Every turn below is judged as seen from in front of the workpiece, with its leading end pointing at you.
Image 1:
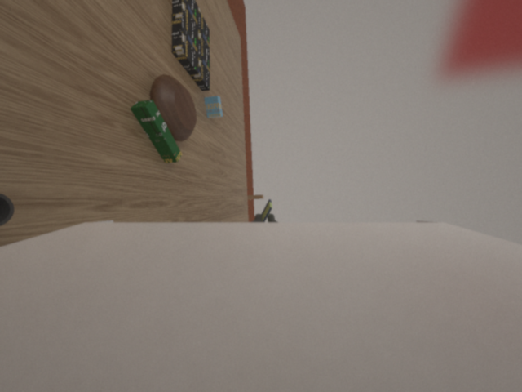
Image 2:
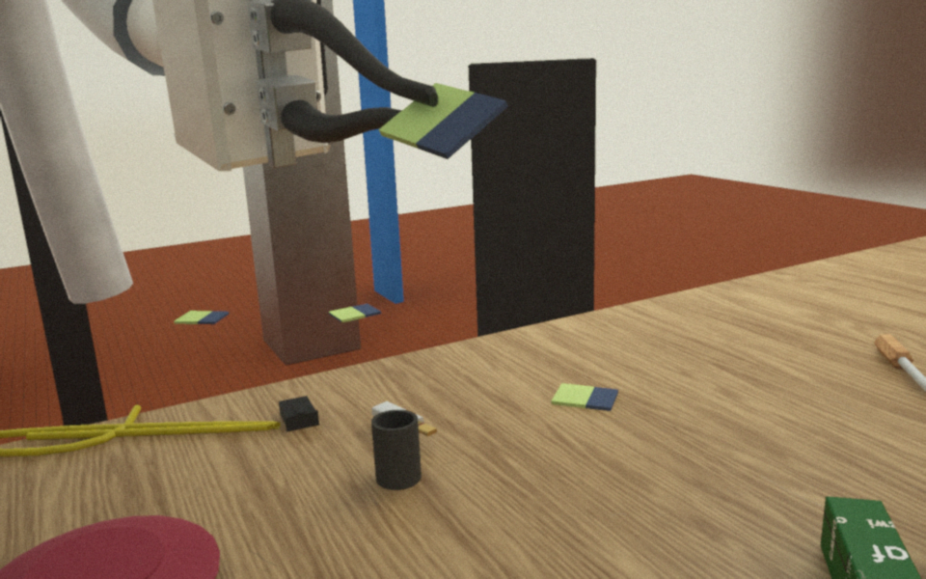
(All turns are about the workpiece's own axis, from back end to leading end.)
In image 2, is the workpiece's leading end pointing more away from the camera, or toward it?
Toward
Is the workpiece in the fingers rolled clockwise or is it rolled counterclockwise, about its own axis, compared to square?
Counterclockwise
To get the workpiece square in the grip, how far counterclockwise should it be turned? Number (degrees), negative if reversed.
-27
